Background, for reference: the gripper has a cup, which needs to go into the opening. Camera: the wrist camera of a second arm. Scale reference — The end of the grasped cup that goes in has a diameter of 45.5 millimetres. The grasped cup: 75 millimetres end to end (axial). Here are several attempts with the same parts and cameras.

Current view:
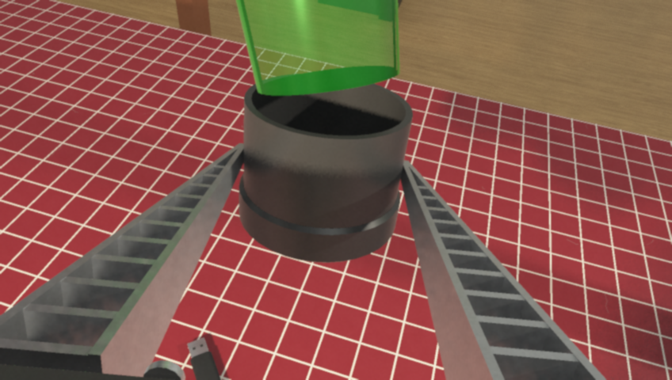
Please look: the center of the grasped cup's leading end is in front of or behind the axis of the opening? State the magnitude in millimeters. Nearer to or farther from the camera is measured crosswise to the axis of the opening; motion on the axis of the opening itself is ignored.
In front, 0.2 mm
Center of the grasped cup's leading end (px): [328, 80]
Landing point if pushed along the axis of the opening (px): [326, 101]

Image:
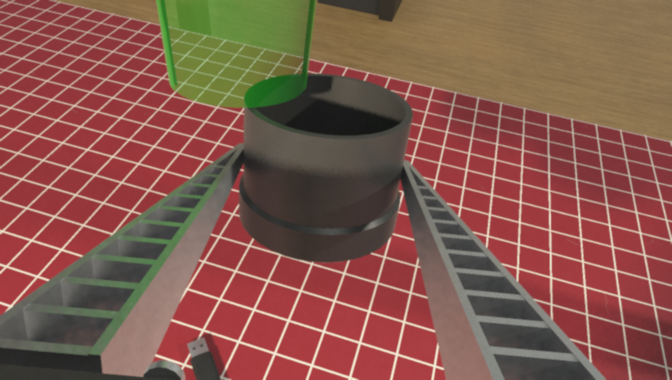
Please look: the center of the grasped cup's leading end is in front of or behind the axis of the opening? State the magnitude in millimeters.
Behind, 12.1 mm
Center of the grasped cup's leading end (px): [239, 79]
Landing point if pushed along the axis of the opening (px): [239, 82]

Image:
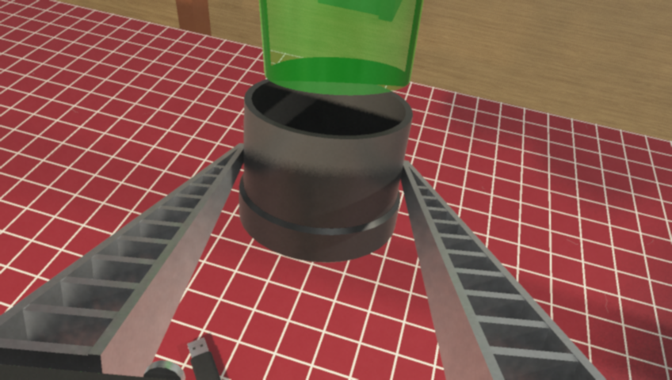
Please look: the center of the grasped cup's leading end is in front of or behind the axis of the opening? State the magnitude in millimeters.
In front, 1.5 mm
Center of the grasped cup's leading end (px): [337, 74]
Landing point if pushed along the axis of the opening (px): [334, 104]

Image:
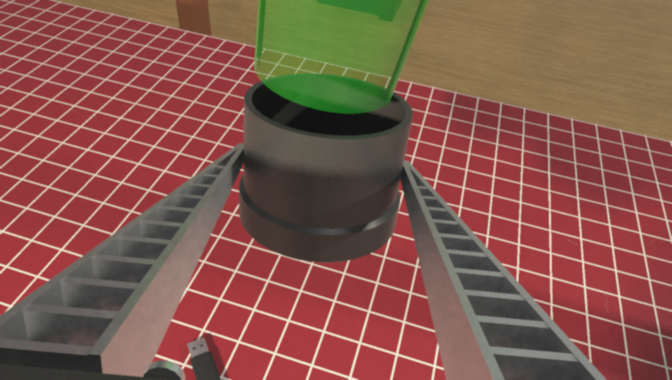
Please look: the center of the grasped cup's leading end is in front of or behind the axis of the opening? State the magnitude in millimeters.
Behind, 3.5 mm
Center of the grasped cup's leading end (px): [324, 76]
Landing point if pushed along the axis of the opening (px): [322, 97]

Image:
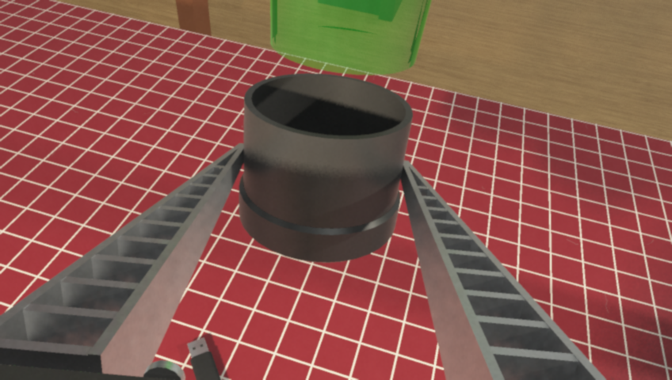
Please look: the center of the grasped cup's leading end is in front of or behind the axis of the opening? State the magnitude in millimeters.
Behind, 2.6 mm
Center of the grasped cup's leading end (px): [343, 48]
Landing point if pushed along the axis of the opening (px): [337, 99]

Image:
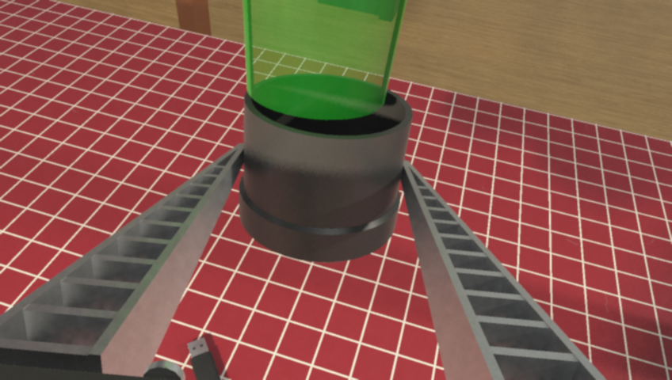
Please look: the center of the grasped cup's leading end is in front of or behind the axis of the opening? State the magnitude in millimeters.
Behind, 4.1 mm
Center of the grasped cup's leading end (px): [316, 91]
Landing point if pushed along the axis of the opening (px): [316, 95]

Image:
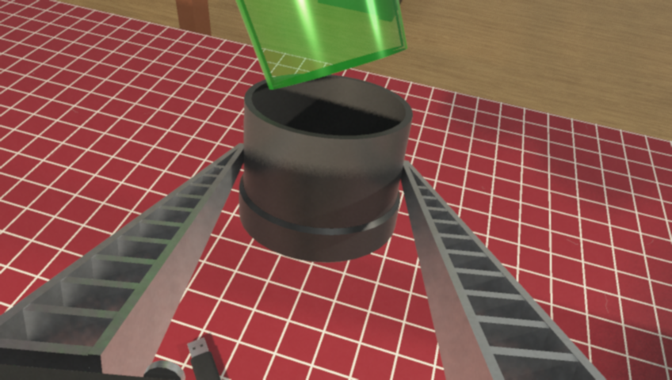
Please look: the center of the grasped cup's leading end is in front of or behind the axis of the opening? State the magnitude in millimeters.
Behind, 1.7 mm
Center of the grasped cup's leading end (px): [337, 68]
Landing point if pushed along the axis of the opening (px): [334, 100]

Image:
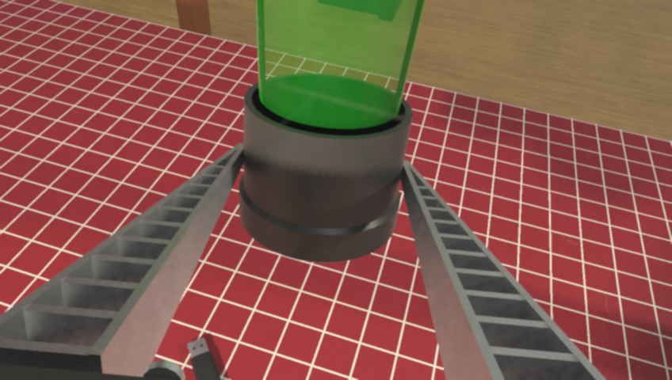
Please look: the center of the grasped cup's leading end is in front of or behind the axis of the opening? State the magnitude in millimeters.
0.0 mm
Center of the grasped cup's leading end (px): [329, 98]
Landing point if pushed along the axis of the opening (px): [329, 101]
